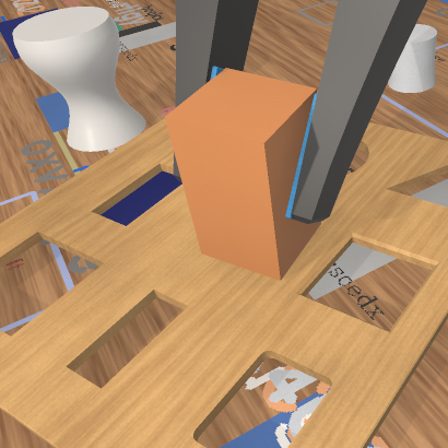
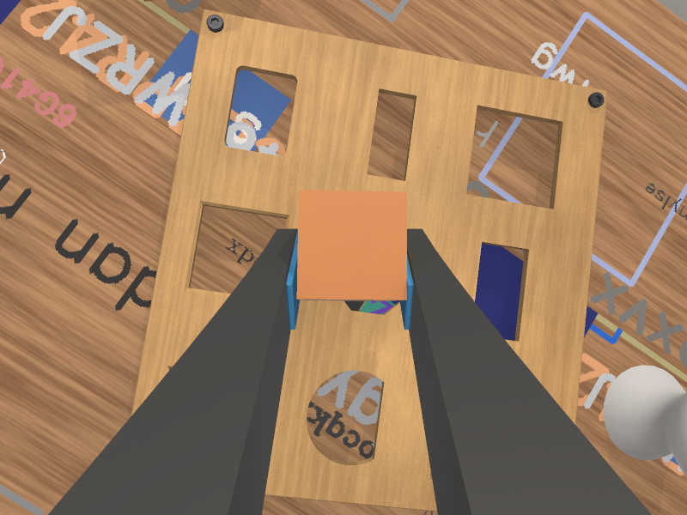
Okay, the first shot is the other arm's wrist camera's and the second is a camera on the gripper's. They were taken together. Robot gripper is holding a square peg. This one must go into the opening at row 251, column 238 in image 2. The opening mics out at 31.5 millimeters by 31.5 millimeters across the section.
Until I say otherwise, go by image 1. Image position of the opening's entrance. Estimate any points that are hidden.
[369, 277]
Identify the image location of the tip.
[262, 238]
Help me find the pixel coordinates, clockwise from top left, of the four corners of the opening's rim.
[352, 234], [435, 263], [389, 329], [300, 292]
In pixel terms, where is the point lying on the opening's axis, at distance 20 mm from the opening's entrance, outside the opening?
[366, 228]
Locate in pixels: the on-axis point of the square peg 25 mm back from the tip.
[254, 178]
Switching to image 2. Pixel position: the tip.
[346, 260]
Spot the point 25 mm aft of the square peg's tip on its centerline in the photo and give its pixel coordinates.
[349, 254]
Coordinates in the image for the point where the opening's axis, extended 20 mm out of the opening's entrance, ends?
[232, 246]
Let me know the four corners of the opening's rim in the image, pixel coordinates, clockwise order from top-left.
[202, 203], [286, 217], [274, 299], [187, 287]
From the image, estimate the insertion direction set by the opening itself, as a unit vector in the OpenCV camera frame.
[-0.12, 0.07, 0.99]
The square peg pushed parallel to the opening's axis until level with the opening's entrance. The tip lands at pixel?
[345, 261]
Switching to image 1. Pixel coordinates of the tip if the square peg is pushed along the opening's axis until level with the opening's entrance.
[264, 244]
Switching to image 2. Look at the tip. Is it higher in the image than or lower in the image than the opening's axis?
Lower
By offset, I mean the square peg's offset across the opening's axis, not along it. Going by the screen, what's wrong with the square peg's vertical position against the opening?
It's low
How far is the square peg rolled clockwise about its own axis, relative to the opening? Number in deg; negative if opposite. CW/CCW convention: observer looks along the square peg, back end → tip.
-8
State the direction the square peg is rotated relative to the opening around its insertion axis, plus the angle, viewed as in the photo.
counterclockwise, 8°
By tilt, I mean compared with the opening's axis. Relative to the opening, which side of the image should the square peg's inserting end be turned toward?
Left
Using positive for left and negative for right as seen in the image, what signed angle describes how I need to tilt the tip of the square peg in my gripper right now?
5°
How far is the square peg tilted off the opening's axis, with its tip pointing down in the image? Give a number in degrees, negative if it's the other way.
1
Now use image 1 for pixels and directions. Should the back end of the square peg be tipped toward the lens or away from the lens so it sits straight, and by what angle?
Away from the lens, 3°
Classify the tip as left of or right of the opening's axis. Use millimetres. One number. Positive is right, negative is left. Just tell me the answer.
-32.9
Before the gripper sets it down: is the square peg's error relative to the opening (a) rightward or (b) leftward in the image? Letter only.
b
